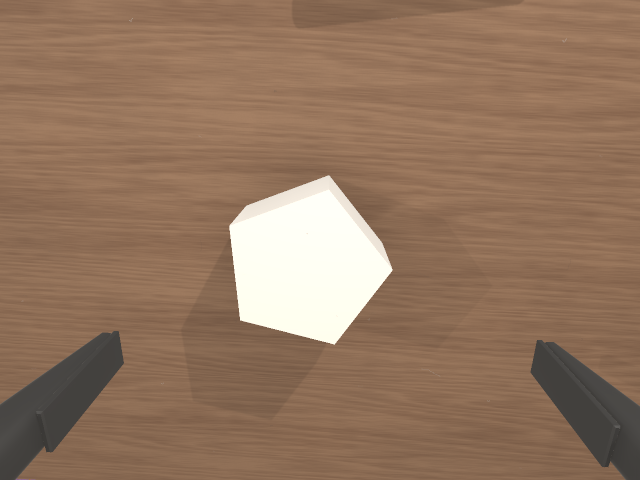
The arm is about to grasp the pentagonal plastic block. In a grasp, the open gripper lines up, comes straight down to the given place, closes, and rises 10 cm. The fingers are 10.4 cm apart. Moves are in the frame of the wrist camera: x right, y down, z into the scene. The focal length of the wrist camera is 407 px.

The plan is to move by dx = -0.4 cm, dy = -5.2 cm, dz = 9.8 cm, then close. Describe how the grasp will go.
It slips out as the fingers close.

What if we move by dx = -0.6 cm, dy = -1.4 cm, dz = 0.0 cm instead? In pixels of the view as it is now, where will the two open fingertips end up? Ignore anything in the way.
(99, 292) and (510, 300)

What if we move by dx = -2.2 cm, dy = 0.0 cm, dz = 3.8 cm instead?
(113, 318) and (411, 324)

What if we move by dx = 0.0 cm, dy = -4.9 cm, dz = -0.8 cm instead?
(105, 147) and (550, 153)

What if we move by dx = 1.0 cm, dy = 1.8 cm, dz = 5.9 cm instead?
(217, 353) and (479, 359)

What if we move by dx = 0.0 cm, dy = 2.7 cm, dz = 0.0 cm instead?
(122, 453) and (533, 464)

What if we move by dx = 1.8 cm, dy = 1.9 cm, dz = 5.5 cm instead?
(237, 358) and (505, 363)
